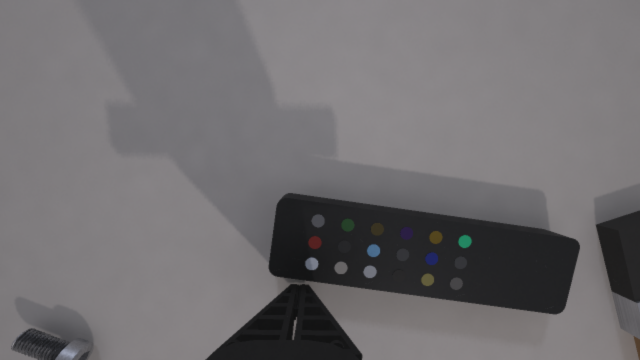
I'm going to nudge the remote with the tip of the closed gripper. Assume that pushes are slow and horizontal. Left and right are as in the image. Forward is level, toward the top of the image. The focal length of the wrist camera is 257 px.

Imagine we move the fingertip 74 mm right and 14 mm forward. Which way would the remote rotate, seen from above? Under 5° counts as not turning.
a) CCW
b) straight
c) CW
b
